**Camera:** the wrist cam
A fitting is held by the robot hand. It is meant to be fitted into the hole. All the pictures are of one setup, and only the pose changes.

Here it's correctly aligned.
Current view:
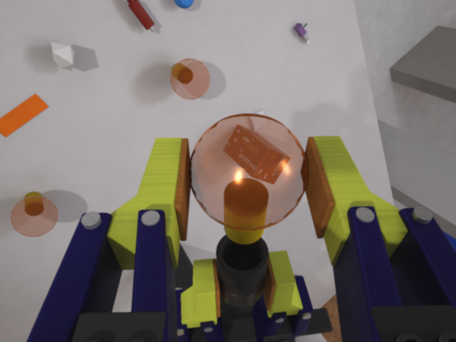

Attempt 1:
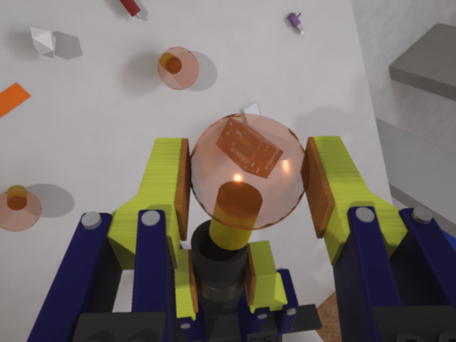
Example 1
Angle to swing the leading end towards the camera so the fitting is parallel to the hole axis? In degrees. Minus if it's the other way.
-6.5
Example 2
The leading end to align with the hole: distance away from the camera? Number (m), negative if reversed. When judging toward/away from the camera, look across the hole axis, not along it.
0.001
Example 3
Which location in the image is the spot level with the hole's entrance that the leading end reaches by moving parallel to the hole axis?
(229, 242)
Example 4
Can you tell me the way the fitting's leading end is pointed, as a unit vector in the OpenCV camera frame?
[-0.19, 0.77, 0.61]

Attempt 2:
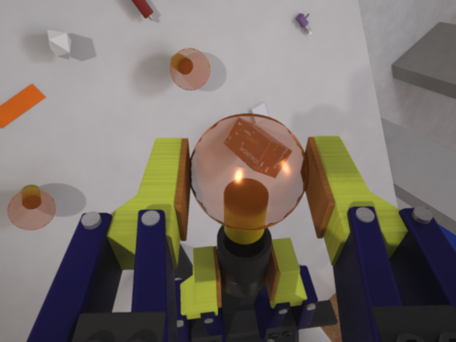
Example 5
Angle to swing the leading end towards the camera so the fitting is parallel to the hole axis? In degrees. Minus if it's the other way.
-0.2
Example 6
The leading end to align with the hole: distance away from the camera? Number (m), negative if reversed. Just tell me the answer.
0.001
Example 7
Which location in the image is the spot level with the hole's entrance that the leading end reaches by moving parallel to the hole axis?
(243, 238)
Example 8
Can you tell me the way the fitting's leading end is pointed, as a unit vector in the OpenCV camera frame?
[0.00, 0.71, 0.70]

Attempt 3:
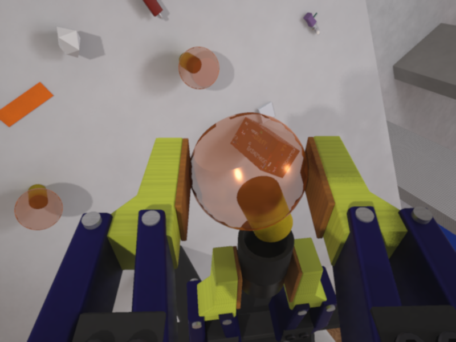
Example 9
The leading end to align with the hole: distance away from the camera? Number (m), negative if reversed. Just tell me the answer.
-0.001
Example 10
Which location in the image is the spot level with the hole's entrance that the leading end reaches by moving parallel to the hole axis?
(271, 236)
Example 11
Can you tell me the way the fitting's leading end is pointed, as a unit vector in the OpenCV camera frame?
[0.36, 0.67, 0.65]

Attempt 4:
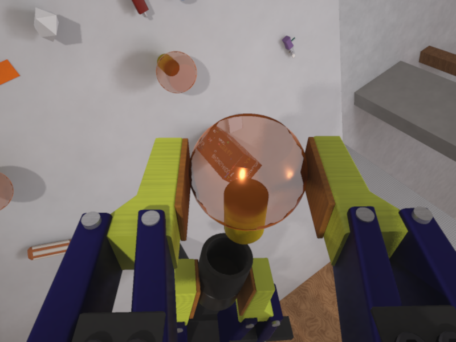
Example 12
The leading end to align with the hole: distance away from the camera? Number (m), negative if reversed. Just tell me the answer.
-0.002
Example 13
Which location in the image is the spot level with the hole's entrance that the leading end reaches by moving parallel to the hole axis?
(234, 252)
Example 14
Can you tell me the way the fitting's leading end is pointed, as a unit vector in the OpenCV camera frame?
[0.00, 0.71, 0.70]

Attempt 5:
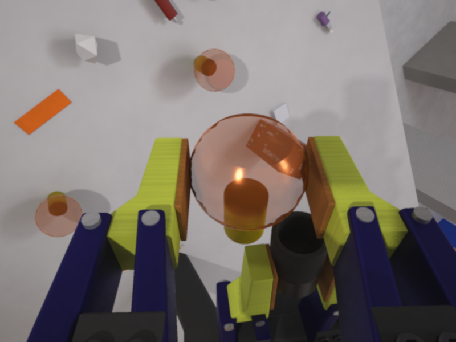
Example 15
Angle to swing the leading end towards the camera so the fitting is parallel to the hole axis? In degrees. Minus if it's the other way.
0.8
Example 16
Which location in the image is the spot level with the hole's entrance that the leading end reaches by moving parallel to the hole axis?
(244, 229)
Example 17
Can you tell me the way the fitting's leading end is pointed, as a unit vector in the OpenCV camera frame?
[0.00, 0.71, 0.70]

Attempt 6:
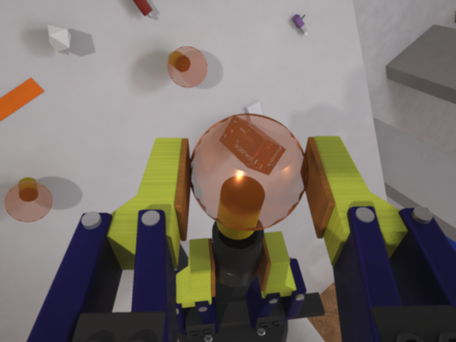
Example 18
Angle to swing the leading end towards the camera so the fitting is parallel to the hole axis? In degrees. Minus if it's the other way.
3.2
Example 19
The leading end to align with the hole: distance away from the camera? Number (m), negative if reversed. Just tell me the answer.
0.005
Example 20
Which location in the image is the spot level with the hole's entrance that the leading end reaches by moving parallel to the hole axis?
(234, 239)
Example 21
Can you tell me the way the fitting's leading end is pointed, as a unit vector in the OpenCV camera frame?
[-0.10, 0.65, 0.75]

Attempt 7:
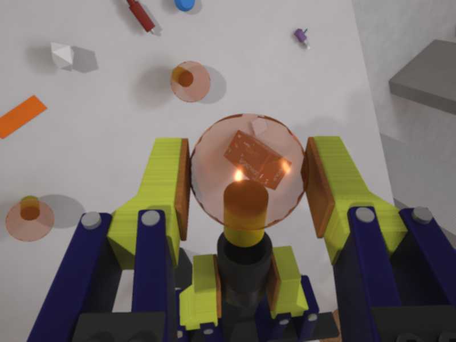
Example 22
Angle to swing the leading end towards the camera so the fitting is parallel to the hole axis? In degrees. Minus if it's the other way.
-0.2
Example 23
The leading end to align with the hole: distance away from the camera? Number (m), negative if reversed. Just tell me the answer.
0.000
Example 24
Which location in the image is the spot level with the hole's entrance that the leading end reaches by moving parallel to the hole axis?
(242, 244)
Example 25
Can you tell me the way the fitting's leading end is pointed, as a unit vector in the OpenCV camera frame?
[-0.01, 0.74, 0.67]
